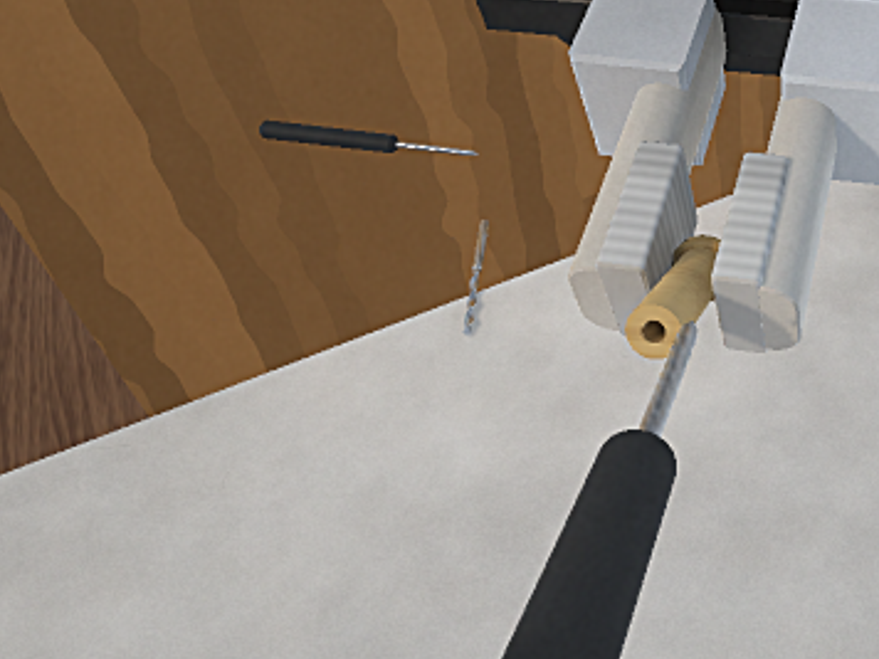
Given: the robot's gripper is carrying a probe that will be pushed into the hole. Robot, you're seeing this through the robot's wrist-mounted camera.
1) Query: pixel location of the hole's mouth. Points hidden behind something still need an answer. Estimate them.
[653, 332]

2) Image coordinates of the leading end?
[692, 321]

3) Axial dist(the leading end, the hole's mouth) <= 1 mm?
Yes

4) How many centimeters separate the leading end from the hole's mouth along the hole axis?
0.02 cm

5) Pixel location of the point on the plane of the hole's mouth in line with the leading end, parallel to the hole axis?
[692, 321]

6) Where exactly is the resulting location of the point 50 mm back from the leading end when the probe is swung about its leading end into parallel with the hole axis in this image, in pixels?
[544, 531]

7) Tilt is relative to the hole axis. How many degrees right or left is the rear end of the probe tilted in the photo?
7° right.

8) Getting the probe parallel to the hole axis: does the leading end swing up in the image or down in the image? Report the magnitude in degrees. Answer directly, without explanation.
0 deg

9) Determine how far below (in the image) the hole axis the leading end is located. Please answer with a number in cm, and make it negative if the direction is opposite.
-0.19

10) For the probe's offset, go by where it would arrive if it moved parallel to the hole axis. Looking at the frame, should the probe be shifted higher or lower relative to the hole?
Lower
